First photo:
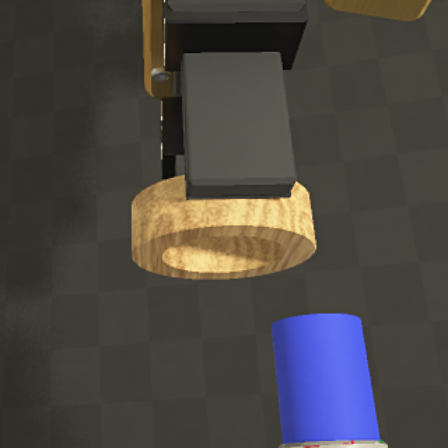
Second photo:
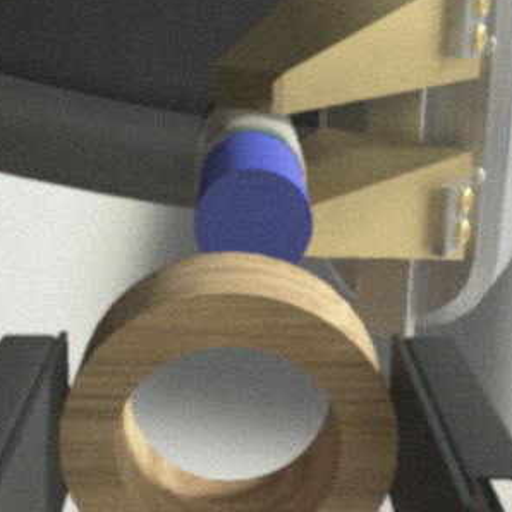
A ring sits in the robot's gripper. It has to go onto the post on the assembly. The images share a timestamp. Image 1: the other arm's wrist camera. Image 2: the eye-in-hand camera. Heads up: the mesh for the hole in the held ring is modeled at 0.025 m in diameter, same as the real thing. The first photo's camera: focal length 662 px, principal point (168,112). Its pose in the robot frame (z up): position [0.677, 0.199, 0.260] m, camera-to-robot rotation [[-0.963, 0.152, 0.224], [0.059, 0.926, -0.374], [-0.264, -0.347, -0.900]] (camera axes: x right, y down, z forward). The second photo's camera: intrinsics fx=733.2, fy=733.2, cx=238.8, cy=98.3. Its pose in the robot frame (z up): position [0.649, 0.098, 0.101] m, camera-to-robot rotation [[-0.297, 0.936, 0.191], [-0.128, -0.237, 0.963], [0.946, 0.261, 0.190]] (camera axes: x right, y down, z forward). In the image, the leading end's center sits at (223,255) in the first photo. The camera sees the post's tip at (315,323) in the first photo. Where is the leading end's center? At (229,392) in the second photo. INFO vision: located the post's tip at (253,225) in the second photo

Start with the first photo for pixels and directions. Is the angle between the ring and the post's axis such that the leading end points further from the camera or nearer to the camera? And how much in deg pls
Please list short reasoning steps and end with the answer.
Leading end at (223,255)
10 mm back along its center line: (220,208)
If it were straight, that would be at (220,208)
The difference has a component of 0.0 px nearer to the camera
At about 1.71 px/mm, that's 0.0 / 1.71 = 0.0 mm
Its tail end leans asin(0.0 / 10) = 0° that way
Answer: 0 degrees
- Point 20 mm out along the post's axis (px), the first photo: (302,222)
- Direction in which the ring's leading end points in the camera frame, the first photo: [0.02, 0.87, -0.49]
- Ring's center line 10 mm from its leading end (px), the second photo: (229,445)
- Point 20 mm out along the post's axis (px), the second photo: (258,292)
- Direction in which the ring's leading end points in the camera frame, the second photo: [-0.01, -0.20, 0.98]
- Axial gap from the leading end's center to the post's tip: 14.3 mm
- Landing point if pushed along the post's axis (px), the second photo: (230,332)
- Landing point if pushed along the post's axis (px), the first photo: (228,328)
